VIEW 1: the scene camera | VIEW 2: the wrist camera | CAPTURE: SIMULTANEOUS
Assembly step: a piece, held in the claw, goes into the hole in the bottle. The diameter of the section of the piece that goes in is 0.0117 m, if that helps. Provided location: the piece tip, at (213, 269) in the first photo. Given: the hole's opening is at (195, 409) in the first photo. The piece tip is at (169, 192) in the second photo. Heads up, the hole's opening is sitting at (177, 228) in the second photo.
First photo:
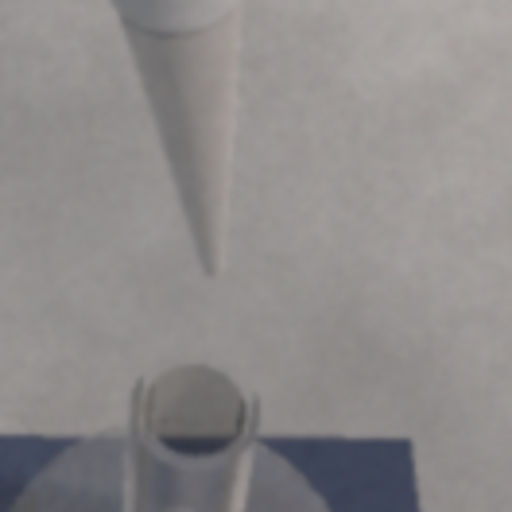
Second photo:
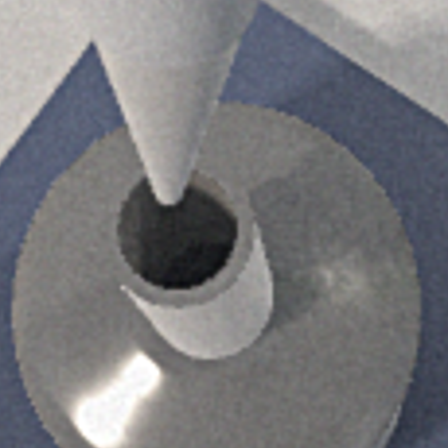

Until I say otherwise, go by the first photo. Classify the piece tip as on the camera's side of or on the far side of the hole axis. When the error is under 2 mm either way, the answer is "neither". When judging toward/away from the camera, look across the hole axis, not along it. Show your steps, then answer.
Bottom at (213, 269), hole at (195, 409)
Gap along the axis ≈ 29.2 mm
Pushed straight in, it lands at (197, 391)
Its miss has a component of 18.2 px away from the camera
Scale that way ≈ 7.32 px/mm
Offset = 18.2 / 7.32 = 2.5 mm
So: Far side
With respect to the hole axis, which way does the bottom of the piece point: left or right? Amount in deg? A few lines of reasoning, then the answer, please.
Bottom at (213, 269)
30 mm back along its center line: (192, 105)
If it were straight, that would be at (234, 106)
The difference has a component of 41.4 px left
At about 10.49 px/mm, that's 41.4 / 10.49 = 3.9 mm
Its tail end leans asin(3.9 / 30) = 7° that way, so its bottom points right
So: 7° right
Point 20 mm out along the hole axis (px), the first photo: (205, 329)
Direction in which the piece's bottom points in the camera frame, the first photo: [0.16, 0.58, 0.80]
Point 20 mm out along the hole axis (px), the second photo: (159, 192)
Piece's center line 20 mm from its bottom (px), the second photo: (168, 119)
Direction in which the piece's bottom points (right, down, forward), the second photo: [0.00, 0.50, 0.86]
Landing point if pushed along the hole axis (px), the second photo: (194, 245)
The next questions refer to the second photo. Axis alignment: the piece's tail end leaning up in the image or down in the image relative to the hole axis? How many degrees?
6° up
